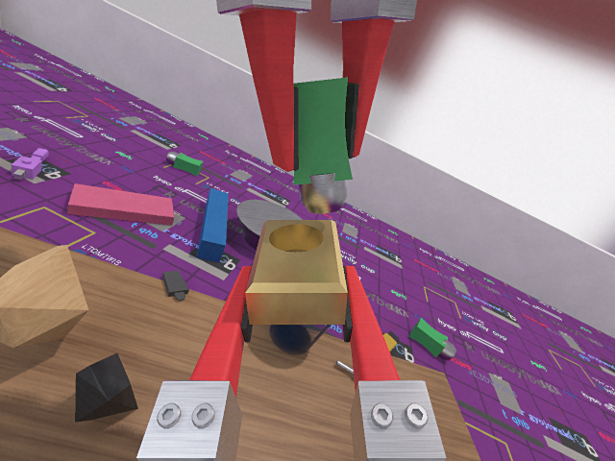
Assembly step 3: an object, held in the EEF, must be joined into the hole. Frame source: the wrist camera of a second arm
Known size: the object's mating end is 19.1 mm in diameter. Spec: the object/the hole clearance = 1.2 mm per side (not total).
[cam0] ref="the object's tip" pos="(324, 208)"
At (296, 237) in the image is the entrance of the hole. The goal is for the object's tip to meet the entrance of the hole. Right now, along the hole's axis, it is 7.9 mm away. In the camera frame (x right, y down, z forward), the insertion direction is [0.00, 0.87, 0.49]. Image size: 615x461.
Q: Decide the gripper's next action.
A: Swing the object's tail end 5.8 degrees right and 8.3 degrees to the near side, pivoting on its tip. Shift the object 11.2 mm left and 10.2 mm to the near side. Then push it straight in.
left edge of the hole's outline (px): (269, 237)
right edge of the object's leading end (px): (341, 206)
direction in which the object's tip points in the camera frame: [0.10, 0.93, 0.36]
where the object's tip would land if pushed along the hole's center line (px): (324, 225)
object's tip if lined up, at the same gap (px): (296, 219)
